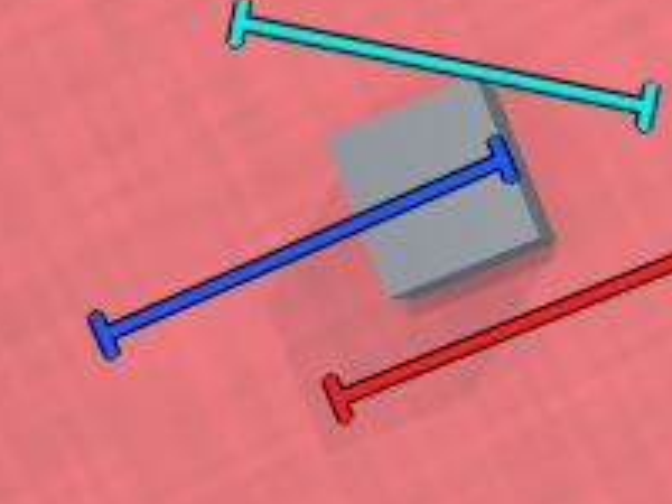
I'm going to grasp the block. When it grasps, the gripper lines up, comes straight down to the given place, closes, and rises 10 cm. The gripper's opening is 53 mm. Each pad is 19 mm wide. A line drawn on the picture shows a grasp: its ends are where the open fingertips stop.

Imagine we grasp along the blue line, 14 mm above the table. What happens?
The fingers miss it, and close on air.
